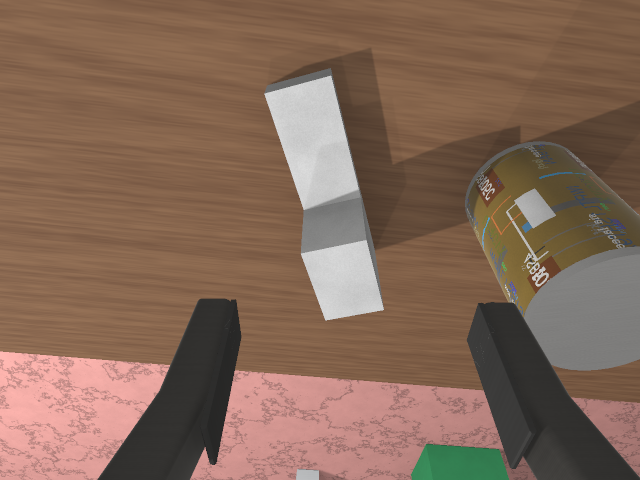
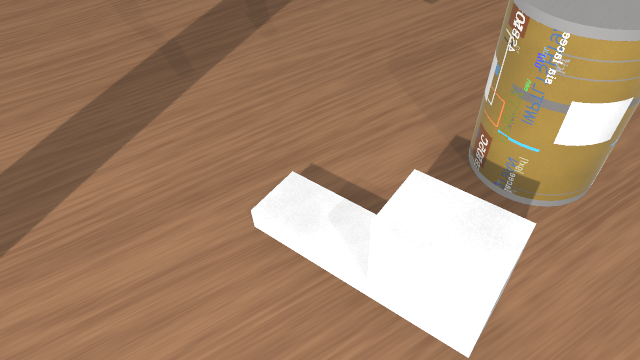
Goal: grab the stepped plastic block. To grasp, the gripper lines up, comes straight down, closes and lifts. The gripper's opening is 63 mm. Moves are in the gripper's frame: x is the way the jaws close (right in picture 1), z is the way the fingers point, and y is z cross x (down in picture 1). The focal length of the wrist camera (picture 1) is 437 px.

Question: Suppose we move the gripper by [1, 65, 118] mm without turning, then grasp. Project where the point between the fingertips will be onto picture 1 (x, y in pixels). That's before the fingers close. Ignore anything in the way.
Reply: [338, 246]

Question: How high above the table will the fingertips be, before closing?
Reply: 47 mm

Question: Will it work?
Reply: Yes.
